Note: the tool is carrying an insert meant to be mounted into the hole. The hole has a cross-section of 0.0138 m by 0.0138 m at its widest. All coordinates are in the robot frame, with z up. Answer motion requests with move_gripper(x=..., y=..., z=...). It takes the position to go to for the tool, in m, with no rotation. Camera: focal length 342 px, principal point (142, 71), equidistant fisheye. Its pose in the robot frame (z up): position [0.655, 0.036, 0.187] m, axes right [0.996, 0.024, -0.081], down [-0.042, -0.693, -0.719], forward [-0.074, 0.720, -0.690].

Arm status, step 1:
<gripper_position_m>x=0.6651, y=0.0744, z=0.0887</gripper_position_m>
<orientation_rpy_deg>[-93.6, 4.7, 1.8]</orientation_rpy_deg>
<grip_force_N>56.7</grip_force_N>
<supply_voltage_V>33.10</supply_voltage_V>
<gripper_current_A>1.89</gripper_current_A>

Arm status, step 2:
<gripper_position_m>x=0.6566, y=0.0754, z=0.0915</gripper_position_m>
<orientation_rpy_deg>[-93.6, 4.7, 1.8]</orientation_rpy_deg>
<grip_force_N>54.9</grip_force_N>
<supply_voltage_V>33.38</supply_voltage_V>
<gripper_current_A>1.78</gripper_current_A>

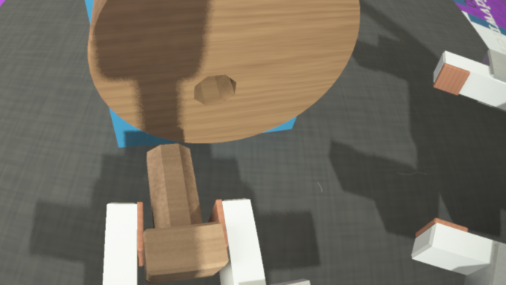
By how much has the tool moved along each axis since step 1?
x=-0.0085, y=0.0010, z=0.0028
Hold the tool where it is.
move_gripper(x=0.6566, y=0.0754, z=0.0915)
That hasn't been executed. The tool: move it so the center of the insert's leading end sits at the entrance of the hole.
move_gripper(x=0.6726, y=0.0926, z=0.1015)
